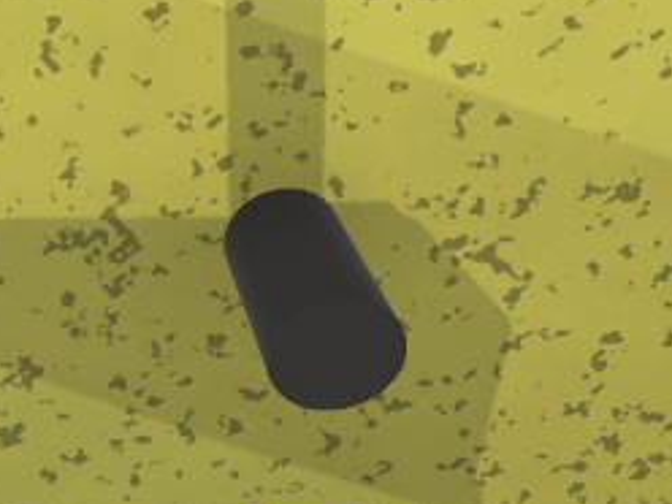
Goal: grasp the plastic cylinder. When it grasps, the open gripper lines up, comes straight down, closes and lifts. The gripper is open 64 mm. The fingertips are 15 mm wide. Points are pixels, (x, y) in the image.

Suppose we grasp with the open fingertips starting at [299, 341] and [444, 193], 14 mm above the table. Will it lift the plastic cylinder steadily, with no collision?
No
